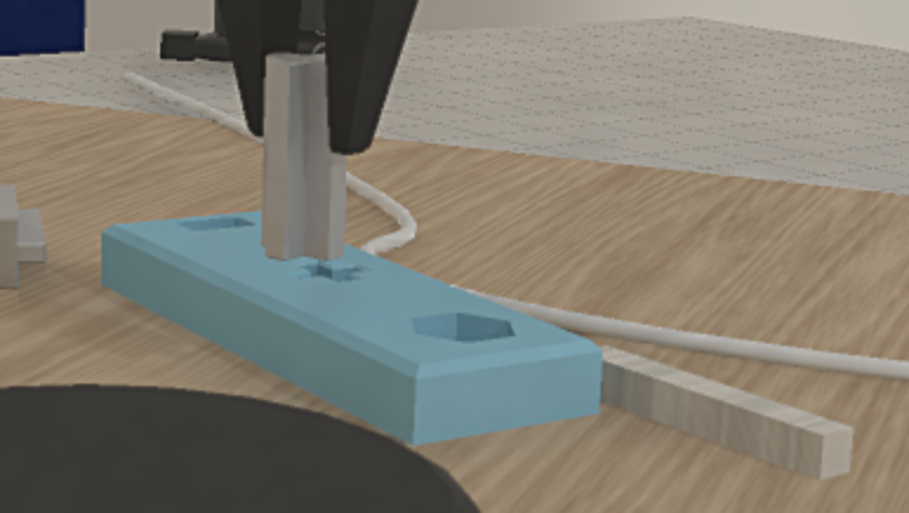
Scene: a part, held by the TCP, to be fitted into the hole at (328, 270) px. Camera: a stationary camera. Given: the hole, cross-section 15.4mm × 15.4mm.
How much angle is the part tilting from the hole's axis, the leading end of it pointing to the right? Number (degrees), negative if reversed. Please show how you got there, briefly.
Leading end at [301, 253]
30 mm back along its center line: [307, 79]
If it were straight, that would be at [307, 79]
The difference has a component of 0.0 px to the left
At about 5.96 px/mm, that's 0.0 / 5.96 = 0.0 mm
Its upper end leans asin(0.0 / 30) = 0° that way
Answer: 0

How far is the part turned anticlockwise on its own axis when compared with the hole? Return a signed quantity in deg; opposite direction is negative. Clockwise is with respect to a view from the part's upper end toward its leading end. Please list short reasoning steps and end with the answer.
Across its leading end, its midline runs from [270, 246] to [333, 259]
Matched to the hole, that would run from [281, 244] to [322, 261]
So it's rolled about 20° anticlockwise
Answer: 20

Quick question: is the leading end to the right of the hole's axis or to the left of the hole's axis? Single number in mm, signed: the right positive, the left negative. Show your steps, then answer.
Leading end at [301, 253], hole at [328, 270]
Gap along the axis ≈ 12.0 mm
Pushed straight in, it lands at [299, 320]
Its miss has a component of 26.9 px to the left
Scale that way ≈ 5.53 px/mm
Offset = 26.9 / 5.53 = 4.9 mm
Answer: -4.9

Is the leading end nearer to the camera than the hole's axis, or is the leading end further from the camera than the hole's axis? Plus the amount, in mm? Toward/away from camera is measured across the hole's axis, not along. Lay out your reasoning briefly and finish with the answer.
Leading end at [301, 253], hole at [328, 270]
Gap along the axis ≈ 12.0 mm
Pushed straight in, it lands at [299, 320]
Its miss has a component of 50.9 px nearer to the camera
Scale that way ≈ 1.38 px/mm
Offset = 50.9 / 1.38 = 36.9 mm
Answer: 36.9 mm nearer
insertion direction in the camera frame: [-0.04, 0.98, 0.21]
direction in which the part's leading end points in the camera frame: [-0.04, 0.98, 0.21]
